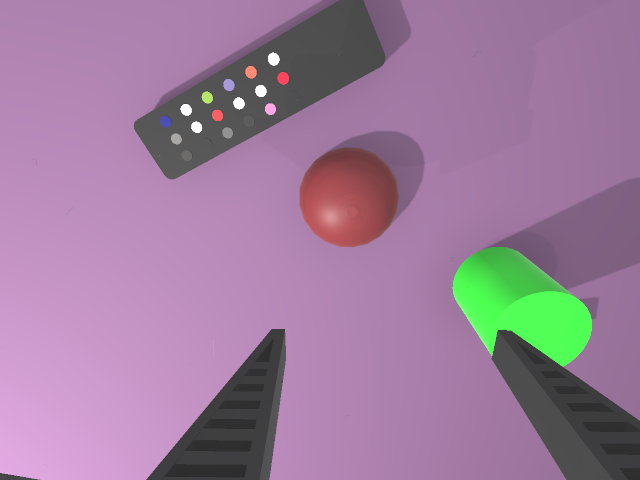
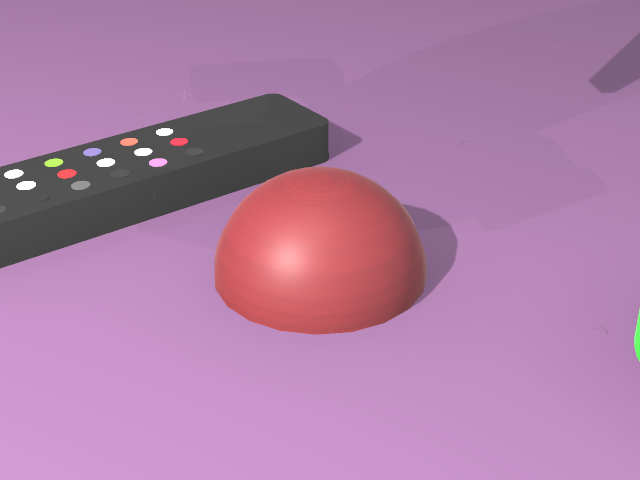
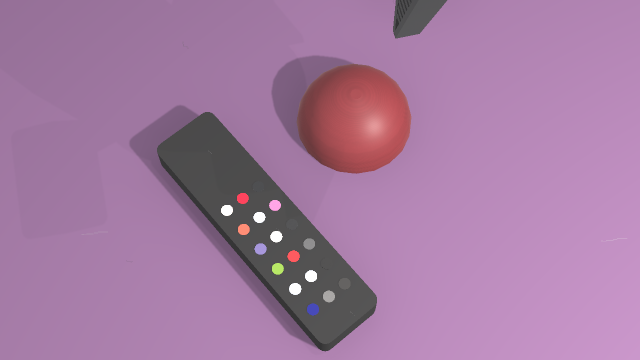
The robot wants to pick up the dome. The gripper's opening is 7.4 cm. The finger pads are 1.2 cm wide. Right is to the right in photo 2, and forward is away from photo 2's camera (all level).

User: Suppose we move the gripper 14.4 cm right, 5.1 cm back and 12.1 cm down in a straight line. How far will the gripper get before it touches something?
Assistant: About 14.1 cm
